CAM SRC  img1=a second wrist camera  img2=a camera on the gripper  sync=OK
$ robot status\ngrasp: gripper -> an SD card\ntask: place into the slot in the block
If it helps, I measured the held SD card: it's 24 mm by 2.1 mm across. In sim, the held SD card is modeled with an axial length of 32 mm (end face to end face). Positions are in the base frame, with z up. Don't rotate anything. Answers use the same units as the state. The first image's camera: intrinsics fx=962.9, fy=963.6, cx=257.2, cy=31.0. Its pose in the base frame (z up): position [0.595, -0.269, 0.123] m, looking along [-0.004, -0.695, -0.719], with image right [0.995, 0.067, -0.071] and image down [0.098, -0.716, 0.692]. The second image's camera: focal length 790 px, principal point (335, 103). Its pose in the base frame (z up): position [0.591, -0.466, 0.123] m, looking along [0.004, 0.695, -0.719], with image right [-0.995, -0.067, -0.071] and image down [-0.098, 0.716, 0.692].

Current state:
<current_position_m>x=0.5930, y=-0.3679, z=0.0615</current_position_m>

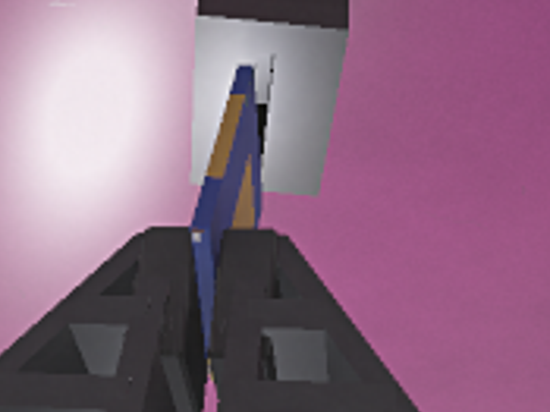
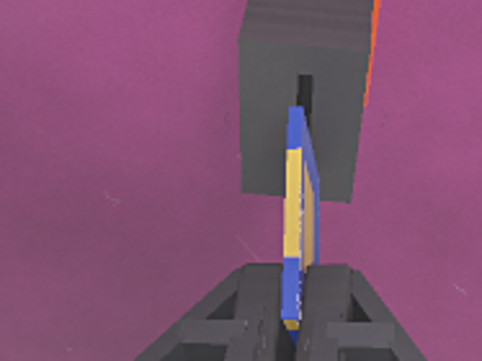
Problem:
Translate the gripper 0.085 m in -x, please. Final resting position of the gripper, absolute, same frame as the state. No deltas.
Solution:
x=0.5080, y=-0.3679, z=0.0615
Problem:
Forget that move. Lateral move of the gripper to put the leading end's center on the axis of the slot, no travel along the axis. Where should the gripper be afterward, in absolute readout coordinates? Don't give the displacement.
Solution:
x=0.5938, y=-0.3676, z=0.0615
